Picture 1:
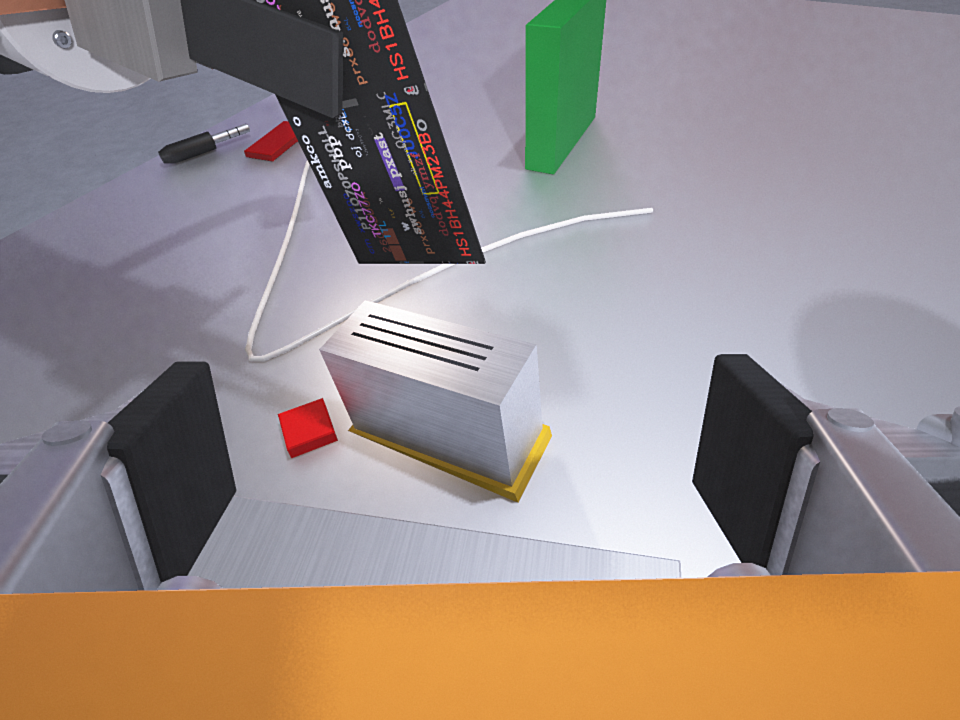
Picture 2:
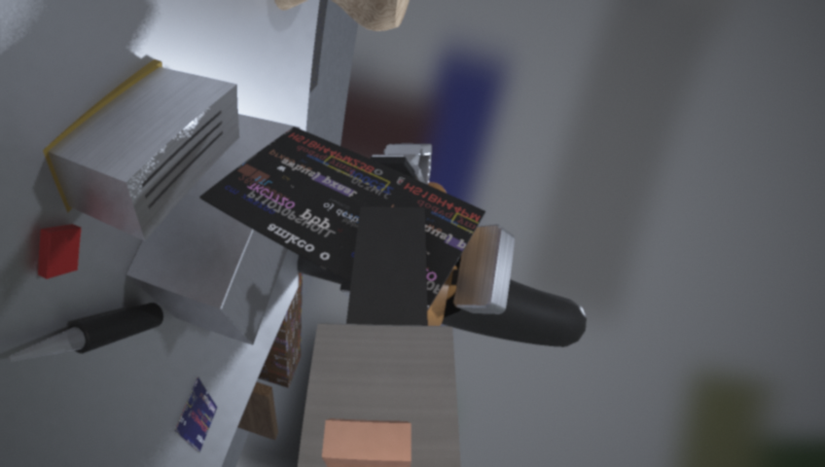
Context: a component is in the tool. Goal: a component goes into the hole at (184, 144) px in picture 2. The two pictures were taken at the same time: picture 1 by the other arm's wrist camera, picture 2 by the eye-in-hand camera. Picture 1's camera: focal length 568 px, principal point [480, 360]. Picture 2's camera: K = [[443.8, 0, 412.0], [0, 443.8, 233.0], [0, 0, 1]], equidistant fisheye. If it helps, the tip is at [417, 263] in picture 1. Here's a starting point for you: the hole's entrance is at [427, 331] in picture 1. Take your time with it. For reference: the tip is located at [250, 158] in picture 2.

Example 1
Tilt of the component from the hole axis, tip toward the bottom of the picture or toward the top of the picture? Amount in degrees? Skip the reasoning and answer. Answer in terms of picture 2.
7.2 deg up

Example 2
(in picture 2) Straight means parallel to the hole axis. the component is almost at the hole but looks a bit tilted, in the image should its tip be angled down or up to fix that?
its tip should be angled down.

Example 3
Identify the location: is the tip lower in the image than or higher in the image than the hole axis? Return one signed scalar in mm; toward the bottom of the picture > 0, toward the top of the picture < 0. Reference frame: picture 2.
-2.3

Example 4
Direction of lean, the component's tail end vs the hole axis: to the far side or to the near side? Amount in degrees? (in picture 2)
9.8 deg to the near side

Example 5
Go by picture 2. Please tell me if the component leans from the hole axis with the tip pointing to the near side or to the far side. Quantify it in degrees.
9.8 deg to the far side
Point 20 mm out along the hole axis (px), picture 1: [416, 288]
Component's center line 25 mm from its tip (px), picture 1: [388, 194]
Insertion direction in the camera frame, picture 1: [0.12, 0.70, 0.70]
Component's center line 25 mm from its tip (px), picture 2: [301, 183]
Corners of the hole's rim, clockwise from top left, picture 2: [142, 183], [220, 110], [220, 113], [143, 187]
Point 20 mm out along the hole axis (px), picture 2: [224, 157]
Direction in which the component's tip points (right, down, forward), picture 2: [-0.88, -0.42, 0.20]
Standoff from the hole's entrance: 30.4 mm
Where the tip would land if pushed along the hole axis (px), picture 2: [187, 139]
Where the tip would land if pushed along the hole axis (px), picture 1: [433, 330]
